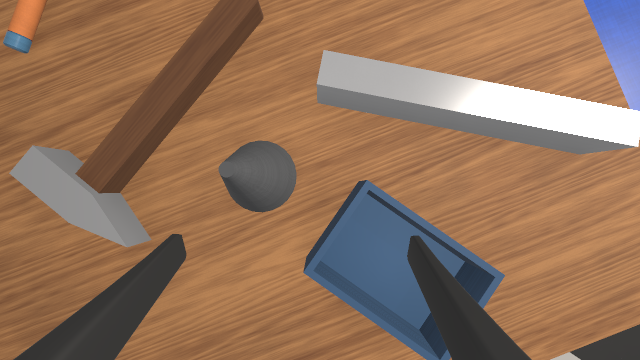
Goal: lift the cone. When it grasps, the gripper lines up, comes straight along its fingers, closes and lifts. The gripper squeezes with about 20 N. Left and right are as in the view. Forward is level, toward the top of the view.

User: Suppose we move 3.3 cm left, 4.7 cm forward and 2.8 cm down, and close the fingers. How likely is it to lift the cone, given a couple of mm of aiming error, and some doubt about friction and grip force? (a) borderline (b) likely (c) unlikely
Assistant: c

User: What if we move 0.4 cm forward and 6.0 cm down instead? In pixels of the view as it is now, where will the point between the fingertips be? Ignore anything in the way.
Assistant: (305, 218)
